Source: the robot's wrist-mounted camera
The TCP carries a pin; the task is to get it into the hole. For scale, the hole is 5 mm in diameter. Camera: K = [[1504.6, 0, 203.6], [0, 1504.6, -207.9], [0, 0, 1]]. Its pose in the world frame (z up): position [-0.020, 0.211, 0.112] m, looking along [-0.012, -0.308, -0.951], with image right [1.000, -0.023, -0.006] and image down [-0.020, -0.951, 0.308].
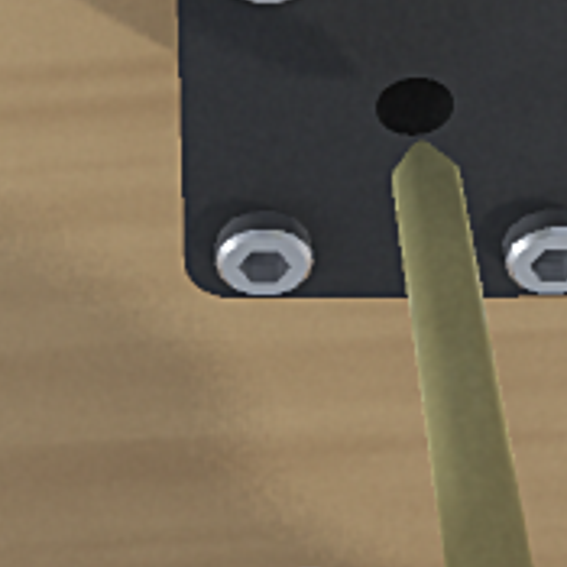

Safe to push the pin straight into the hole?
Yes. It's lined up and straight, so guide it straight in.
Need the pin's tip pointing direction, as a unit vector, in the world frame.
[0.01, 0.23, -0.97]
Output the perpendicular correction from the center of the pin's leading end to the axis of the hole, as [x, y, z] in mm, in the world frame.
[0.1, -0.2, 0.0]
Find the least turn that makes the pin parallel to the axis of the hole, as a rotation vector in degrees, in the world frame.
[0, 0, 0]
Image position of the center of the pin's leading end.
[421, 148]
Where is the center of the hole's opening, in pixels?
[414, 106]
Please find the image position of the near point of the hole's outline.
[409, 77]
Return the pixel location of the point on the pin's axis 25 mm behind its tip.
[482, 525]
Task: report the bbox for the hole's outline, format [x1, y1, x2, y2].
[375, 77, 453, 135]
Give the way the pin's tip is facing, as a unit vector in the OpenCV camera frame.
[0.01, -0.52, 0.86]
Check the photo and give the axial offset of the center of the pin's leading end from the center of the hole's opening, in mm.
4 mm
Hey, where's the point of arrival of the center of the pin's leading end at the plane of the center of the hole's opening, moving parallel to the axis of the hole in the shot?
[413, 104]
